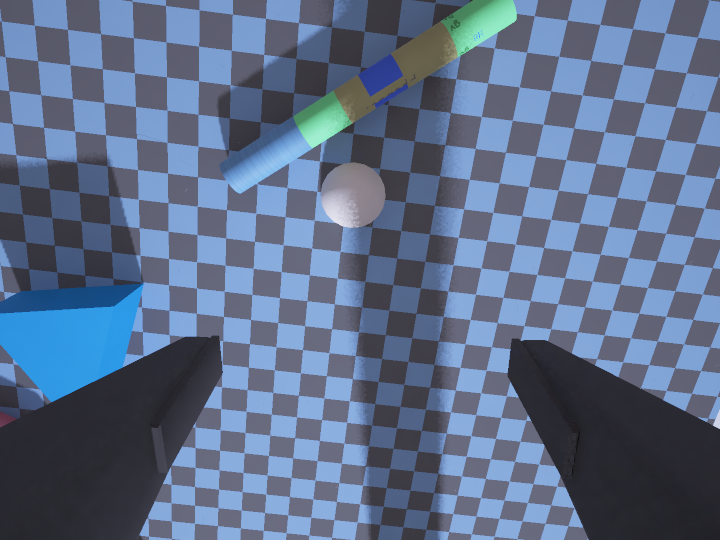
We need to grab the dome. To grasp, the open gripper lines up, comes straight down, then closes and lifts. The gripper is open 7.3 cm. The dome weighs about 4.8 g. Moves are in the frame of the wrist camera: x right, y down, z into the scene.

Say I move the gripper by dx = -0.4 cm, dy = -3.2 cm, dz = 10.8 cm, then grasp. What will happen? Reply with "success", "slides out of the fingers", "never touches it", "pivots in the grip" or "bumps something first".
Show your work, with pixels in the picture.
Open fingertips: (279, 248) and (430, 249)
Their height above the table: 0.9 cm
Way in: clear.
Between the pads: nothing. They close 0.6 cm to the side of it.
Answer: never touches it

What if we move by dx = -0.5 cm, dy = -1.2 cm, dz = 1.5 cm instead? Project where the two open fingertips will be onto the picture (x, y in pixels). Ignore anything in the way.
(218, 304) and (472, 306)
